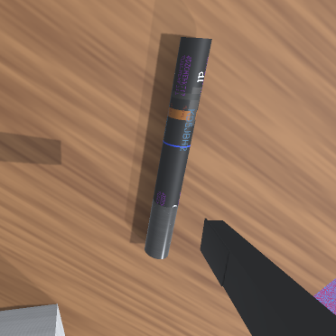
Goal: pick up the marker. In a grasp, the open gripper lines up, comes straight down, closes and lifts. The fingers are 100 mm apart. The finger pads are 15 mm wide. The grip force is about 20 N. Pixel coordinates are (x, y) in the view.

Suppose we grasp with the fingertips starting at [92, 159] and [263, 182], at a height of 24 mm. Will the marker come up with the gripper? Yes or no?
No
